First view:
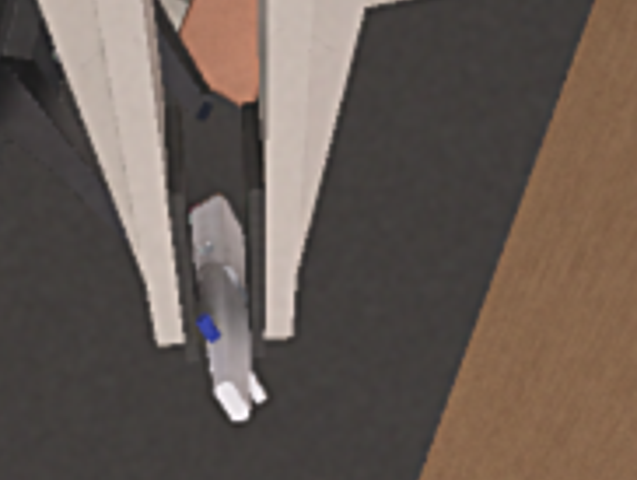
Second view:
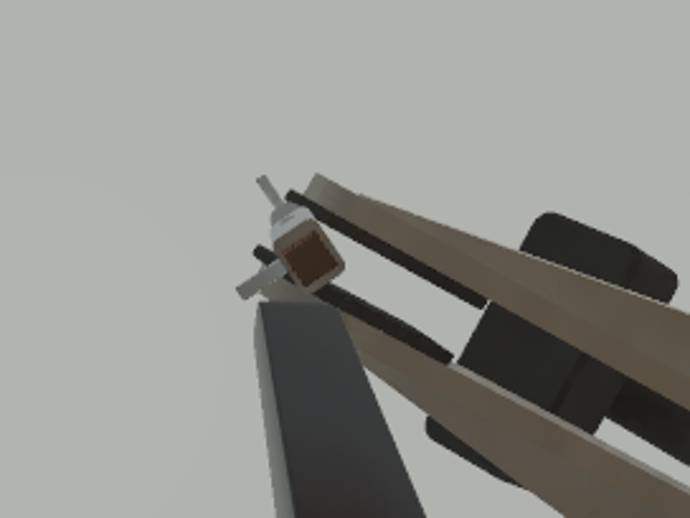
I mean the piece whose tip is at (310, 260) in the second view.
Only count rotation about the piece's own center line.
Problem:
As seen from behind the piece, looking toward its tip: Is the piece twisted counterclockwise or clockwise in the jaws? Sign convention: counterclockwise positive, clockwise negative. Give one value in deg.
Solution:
26
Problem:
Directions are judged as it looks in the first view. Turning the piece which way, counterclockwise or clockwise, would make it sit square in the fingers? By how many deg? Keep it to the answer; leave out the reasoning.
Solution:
clockwise, 26°
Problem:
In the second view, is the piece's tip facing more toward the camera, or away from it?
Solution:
toward
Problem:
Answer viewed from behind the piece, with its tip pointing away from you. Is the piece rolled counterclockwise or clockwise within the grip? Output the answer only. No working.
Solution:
counterclockwise
